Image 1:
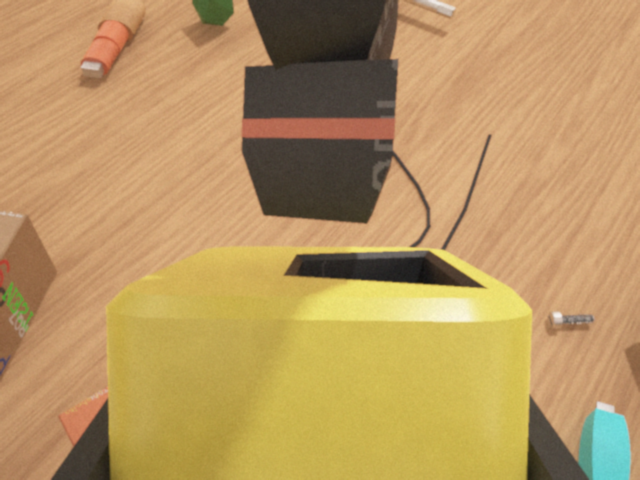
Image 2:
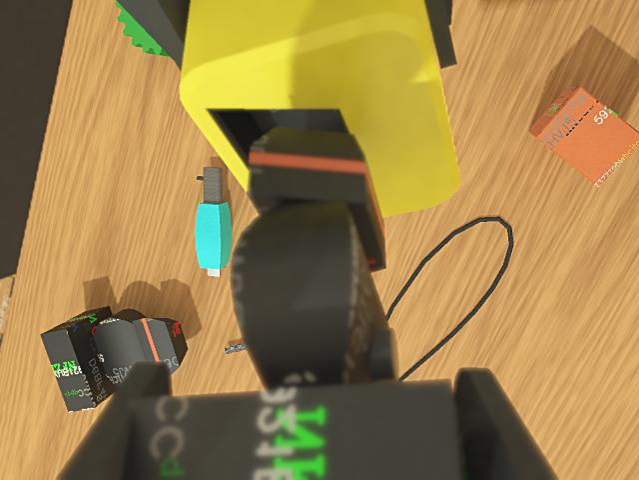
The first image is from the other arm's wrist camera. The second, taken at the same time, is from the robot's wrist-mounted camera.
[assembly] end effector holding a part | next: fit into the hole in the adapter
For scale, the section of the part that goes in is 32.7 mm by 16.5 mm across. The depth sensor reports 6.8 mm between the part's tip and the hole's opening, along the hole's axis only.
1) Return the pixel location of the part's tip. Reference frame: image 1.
[322, 215]

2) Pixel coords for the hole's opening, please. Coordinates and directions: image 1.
[370, 263]

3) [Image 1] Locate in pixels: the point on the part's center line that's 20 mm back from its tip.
[330, 53]

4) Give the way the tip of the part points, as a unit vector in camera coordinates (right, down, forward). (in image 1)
[-0.05, 0.99, 0.09]

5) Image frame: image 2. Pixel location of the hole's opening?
[303, 164]

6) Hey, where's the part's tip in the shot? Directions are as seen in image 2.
[328, 166]

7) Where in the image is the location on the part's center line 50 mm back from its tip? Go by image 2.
[325, 457]

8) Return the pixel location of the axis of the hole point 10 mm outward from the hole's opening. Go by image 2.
[304, 205]

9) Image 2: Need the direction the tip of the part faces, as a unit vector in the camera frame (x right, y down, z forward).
[0.01, -0.85, 0.52]

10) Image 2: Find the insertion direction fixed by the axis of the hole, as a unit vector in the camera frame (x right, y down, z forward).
[-0.03, -0.85, 0.53]

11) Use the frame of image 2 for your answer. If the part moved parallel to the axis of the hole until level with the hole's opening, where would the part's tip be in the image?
[326, 137]

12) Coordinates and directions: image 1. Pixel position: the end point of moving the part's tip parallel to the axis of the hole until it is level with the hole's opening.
[322, 268]

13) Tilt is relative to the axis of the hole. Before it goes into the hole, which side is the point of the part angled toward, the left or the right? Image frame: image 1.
It's angled toward the left.

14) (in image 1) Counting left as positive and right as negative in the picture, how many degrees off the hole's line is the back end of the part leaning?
-3°

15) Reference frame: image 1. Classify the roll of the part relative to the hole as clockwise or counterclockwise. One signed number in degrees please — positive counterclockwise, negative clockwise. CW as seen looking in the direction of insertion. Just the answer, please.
-5

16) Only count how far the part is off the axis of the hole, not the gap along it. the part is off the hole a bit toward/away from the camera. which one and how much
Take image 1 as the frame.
toward, 5.8 mm

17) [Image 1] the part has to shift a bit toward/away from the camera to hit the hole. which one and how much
away, 5.8 mm

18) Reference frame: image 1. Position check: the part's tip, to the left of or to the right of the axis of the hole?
Left

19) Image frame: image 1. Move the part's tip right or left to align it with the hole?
Right
